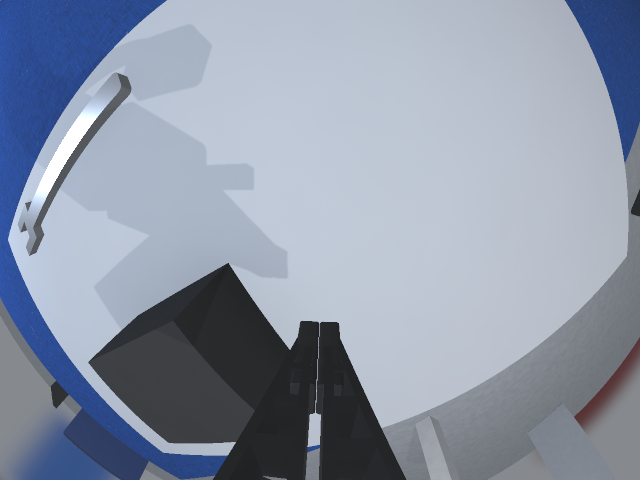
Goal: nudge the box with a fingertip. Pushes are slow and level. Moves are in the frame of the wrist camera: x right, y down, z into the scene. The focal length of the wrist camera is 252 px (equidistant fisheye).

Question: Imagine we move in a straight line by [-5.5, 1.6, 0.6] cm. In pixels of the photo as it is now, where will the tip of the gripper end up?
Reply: [205, 355]

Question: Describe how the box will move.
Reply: It slides, and turns counterclockwise by about 10° (seen from above).
